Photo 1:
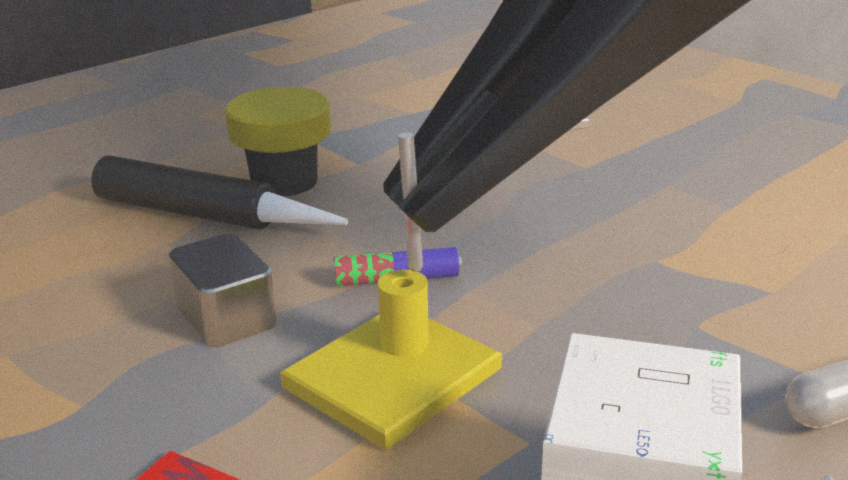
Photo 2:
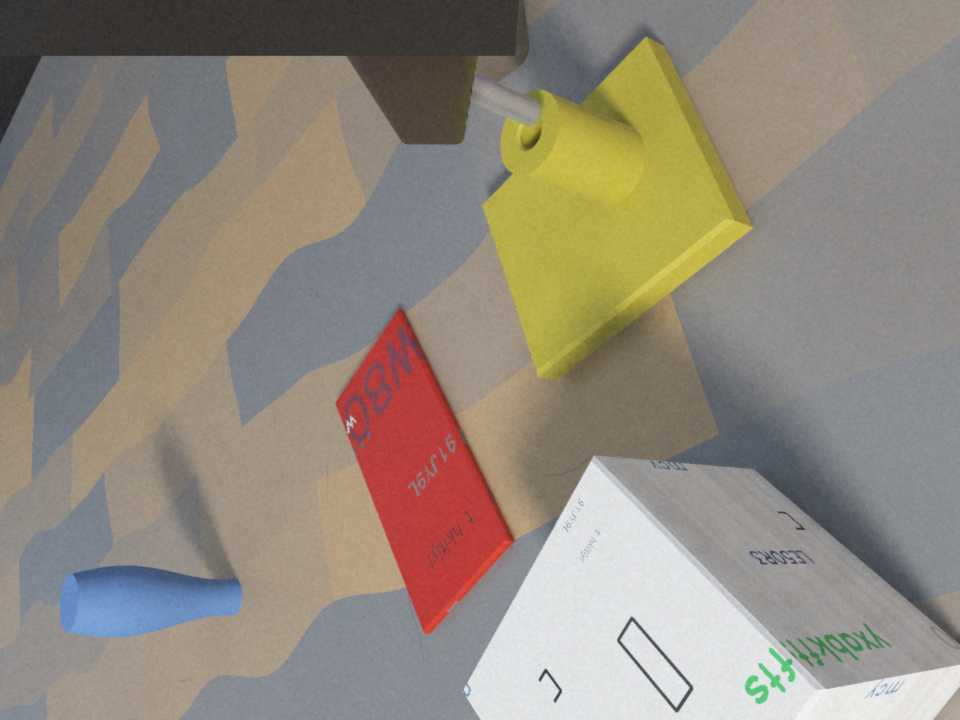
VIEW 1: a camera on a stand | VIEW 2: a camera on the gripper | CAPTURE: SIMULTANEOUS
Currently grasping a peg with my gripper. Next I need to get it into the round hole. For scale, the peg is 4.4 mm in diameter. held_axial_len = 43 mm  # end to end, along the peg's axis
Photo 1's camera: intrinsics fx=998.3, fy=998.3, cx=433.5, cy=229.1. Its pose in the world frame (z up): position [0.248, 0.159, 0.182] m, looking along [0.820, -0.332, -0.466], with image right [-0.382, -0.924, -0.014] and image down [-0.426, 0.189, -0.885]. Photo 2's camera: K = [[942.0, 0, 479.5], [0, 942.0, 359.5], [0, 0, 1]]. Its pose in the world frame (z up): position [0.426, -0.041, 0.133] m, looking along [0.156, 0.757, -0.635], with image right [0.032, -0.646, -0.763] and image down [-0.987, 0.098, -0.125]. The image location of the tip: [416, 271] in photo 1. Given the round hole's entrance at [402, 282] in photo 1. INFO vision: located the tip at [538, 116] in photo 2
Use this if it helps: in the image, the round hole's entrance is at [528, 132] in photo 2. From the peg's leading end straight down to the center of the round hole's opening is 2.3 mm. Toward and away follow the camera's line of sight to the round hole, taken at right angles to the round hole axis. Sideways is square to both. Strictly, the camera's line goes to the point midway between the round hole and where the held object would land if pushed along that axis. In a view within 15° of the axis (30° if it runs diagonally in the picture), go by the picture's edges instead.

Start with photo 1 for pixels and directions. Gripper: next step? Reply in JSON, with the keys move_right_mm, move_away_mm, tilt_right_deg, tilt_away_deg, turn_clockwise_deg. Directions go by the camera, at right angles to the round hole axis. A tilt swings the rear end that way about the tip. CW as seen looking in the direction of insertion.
{"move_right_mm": -4.1, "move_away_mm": -2.3, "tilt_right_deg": 3, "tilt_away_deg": -3, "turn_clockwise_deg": 0}
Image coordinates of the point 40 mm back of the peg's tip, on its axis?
[406, 146]
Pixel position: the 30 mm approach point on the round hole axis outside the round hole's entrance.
[399, 191]
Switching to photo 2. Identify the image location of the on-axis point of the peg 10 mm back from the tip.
[492, 95]
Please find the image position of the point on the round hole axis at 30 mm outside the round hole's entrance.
[384, 77]
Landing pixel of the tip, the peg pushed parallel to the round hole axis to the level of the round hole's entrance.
[548, 120]
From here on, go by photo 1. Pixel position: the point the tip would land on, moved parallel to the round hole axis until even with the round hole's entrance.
[416, 277]
